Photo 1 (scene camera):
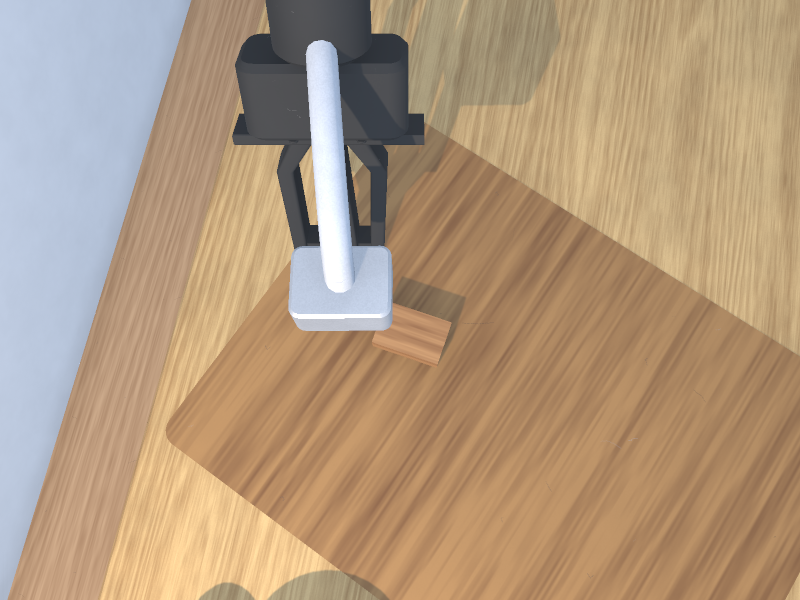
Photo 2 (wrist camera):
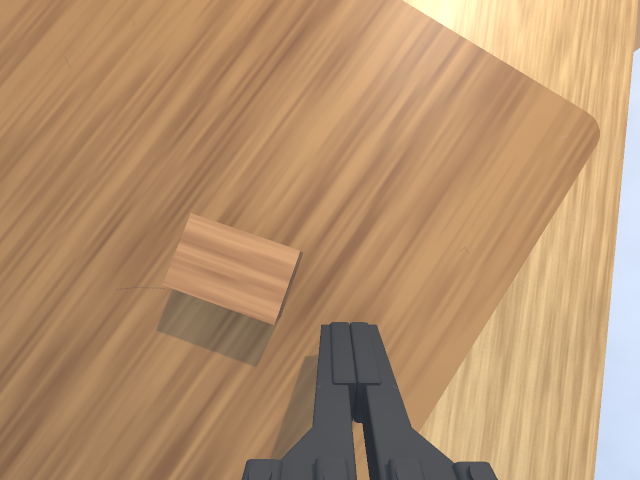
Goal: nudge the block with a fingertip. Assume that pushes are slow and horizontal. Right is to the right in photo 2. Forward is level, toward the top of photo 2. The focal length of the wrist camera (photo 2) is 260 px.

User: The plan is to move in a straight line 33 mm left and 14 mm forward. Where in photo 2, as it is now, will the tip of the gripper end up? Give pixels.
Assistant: [262, 304]

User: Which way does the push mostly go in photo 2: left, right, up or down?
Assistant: left

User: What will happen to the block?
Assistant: It slides, and turns clockwise by about 15° (seen from above).

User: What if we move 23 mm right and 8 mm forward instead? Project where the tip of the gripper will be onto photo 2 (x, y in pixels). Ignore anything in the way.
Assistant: [408, 320]

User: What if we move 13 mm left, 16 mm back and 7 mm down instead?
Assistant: [313, 377]

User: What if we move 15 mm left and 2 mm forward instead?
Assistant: [308, 335]

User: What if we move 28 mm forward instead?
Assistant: [347, 267]
